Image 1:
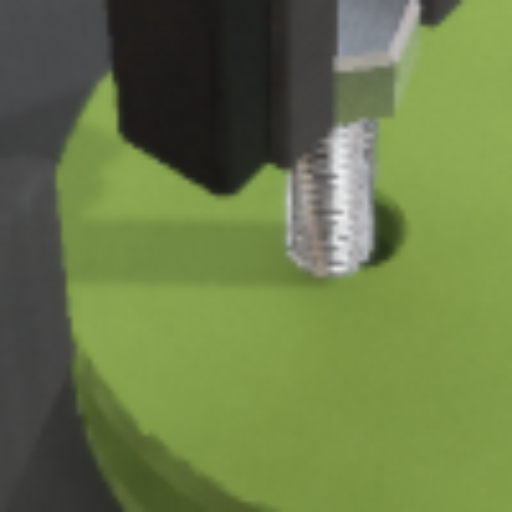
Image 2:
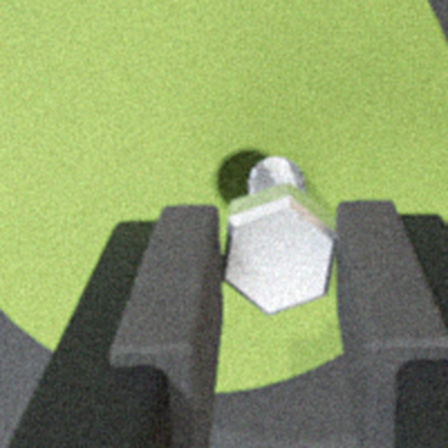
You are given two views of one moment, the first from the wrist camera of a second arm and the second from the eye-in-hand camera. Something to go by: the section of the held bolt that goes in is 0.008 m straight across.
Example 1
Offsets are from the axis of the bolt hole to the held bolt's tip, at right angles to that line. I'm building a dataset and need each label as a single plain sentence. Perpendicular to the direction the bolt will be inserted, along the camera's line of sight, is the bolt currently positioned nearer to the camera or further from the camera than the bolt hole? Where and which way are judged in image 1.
It is positioned nearer to the camera.

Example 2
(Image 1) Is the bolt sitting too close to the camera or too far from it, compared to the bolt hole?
Too close

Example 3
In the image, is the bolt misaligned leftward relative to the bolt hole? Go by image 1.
Yes

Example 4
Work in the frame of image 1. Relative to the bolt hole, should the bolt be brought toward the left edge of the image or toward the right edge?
It should be brought toward the right edge.

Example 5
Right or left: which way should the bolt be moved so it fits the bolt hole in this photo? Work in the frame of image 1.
right
